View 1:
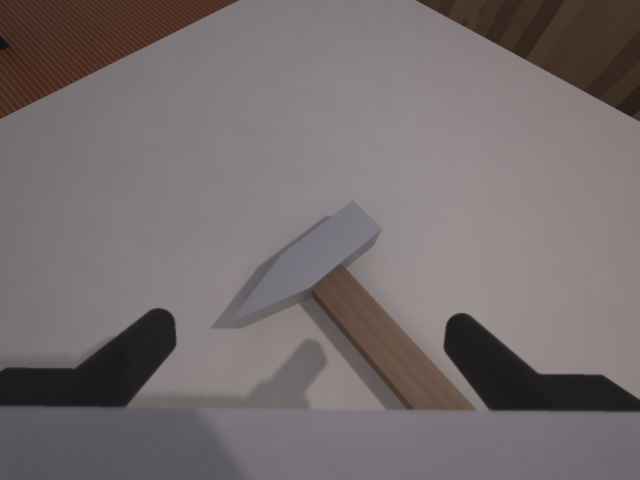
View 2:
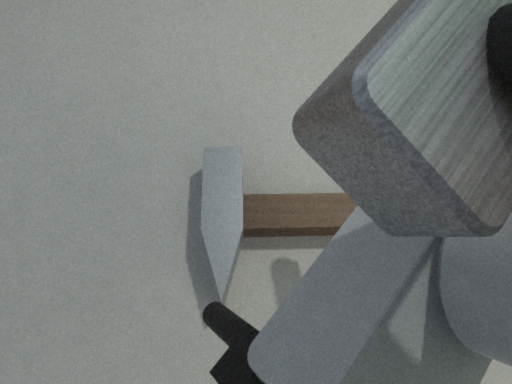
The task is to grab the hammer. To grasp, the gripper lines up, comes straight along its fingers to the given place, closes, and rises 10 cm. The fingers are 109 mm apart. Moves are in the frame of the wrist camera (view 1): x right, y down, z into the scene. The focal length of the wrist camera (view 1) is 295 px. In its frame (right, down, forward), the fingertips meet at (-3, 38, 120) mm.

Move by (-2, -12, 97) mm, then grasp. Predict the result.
It slips out of the fingers as they lift.
